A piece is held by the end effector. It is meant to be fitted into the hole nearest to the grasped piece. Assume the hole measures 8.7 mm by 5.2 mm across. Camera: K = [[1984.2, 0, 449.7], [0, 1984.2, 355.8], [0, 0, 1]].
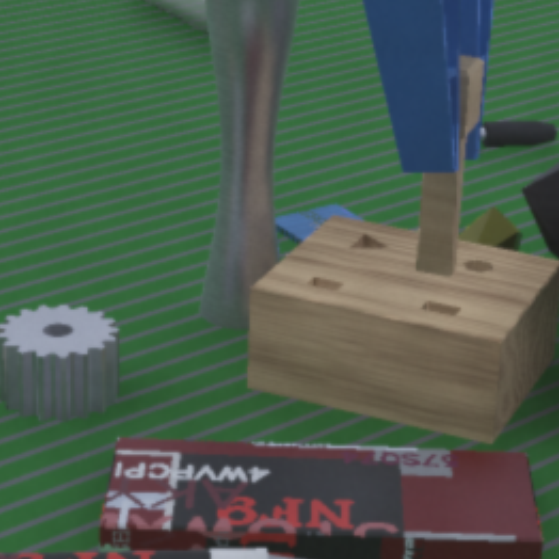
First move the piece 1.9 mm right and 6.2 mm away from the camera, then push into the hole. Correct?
No. Turn the piece 3 degrees clockwise, as seen from its top. Then make that move, and push it straight in.
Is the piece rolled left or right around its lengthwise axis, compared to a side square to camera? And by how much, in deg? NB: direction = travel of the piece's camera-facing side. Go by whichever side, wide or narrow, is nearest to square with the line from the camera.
Hard to tell from this view: somewhere between 29 degrees left and 2 degrees left. I'd look again from closer, or from another side.
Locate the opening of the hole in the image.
(441, 308)
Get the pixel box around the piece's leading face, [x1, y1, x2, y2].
[415, 262, 456, 277]
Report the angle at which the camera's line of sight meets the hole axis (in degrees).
65 degrees
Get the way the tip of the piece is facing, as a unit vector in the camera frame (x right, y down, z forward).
[-0.07, 0.89, 0.44]
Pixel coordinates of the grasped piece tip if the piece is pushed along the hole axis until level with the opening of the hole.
(432, 318)
